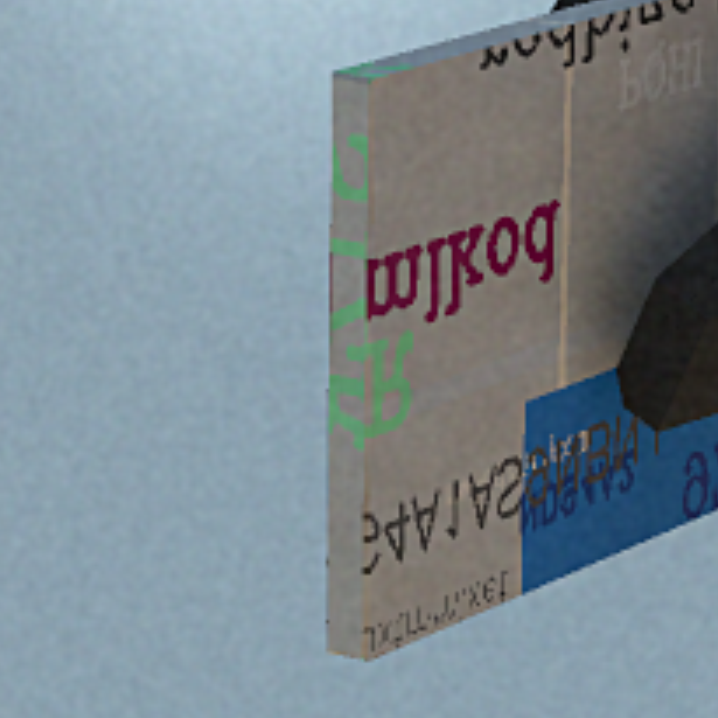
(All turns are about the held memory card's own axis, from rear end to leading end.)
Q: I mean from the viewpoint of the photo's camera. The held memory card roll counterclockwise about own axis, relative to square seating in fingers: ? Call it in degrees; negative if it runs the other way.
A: 31
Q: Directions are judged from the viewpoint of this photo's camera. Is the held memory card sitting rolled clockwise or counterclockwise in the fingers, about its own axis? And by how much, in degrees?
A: counterclockwise, 31°
